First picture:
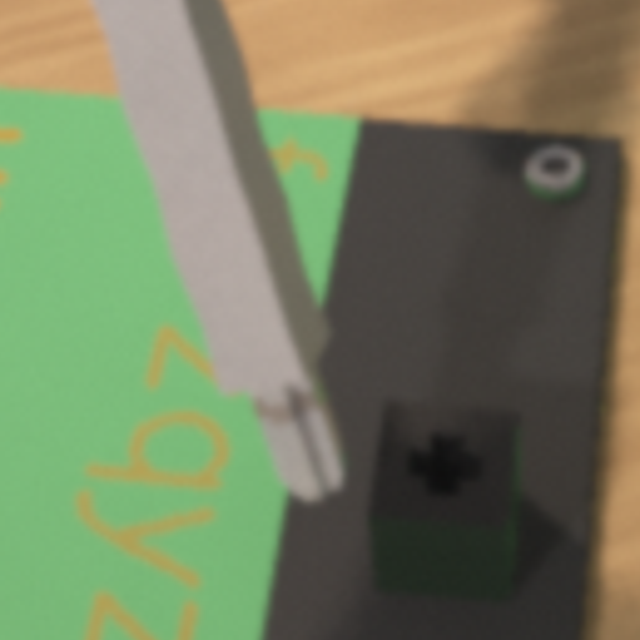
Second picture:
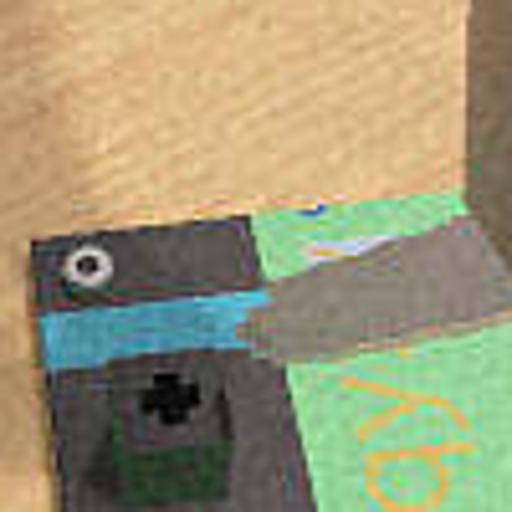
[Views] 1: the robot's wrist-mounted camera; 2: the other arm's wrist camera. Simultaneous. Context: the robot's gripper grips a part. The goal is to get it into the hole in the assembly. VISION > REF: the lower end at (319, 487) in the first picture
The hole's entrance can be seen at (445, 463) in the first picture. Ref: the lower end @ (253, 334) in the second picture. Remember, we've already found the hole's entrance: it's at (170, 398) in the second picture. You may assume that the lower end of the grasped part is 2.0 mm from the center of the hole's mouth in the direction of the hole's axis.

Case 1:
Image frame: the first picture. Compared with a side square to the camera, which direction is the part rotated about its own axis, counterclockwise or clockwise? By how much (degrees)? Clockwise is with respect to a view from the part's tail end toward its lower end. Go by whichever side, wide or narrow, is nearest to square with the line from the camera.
Clockwise, 22°
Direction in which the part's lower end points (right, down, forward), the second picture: [-0.37, 0.22, 0.90]
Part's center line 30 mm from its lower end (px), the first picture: (182, 74)
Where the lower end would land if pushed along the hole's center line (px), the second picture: (252, 347)
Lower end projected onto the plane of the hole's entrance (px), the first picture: (321, 503)
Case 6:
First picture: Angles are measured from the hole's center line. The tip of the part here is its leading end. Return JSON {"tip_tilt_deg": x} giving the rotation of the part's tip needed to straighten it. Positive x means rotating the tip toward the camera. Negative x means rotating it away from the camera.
{"tip_tilt_deg": -31}
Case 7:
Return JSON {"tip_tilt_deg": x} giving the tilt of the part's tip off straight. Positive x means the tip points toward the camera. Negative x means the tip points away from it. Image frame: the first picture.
{"tip_tilt_deg": 31}
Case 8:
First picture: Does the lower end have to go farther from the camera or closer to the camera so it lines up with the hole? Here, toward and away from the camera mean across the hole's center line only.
Farther
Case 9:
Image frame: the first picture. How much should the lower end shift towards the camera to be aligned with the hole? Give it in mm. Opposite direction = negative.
-2.4
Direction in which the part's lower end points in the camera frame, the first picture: [0.21, 0.92, 0.34]
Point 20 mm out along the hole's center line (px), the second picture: (174, 268)
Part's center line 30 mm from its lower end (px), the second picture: (431, 287)
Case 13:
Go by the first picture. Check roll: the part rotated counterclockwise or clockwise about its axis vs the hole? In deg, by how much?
Counterclockwise, 1°
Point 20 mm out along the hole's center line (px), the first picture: (437, 287)
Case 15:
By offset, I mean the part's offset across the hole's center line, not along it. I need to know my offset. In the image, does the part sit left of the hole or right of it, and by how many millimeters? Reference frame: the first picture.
Left of it, 8.7 mm
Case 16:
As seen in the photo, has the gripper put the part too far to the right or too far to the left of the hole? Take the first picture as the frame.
It has put it too far to the left.
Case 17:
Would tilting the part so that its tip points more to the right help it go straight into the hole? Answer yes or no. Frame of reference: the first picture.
no
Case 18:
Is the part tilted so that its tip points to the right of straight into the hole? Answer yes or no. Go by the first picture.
yes
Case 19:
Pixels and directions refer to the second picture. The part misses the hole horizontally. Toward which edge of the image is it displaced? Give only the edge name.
right
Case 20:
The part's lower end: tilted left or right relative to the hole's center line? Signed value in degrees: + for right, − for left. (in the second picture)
-23
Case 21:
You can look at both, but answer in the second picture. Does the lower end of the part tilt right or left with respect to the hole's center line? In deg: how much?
Left, 23°
